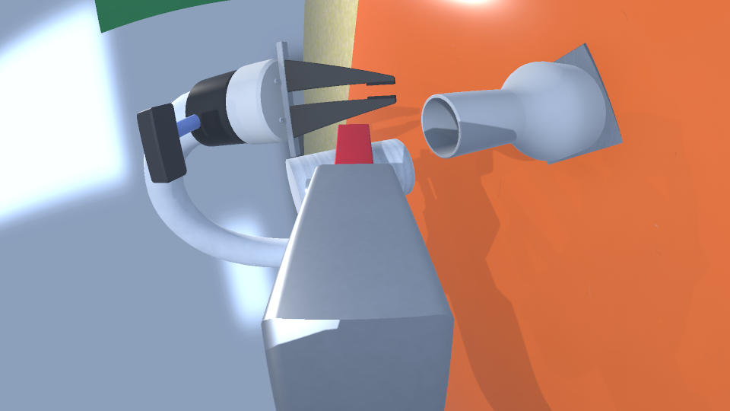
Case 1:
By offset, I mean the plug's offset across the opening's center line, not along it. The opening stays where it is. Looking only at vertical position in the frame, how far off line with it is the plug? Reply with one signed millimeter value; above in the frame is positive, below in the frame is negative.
-13.5 mm
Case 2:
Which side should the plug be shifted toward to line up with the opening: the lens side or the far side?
the lens side
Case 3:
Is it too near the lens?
No
